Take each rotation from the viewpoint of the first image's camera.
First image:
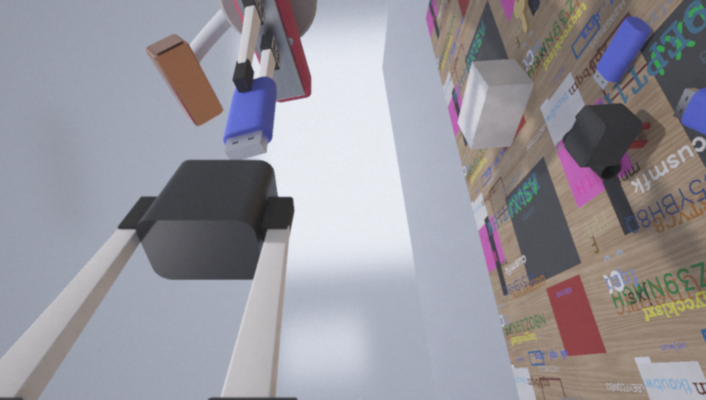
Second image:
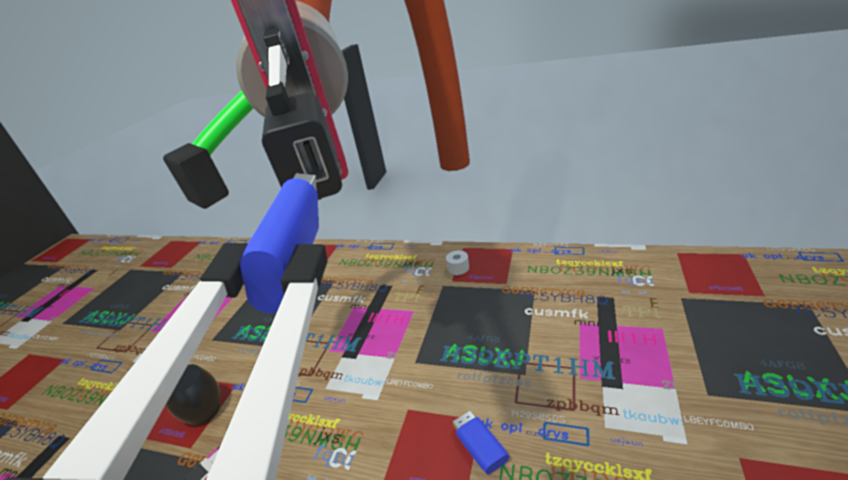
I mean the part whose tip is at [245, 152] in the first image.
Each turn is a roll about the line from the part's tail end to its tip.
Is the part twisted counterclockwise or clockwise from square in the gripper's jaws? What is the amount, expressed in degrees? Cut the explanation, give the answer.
counterclockwise, 5°
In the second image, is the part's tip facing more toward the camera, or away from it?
away
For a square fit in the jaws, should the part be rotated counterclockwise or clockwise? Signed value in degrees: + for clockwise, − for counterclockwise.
5
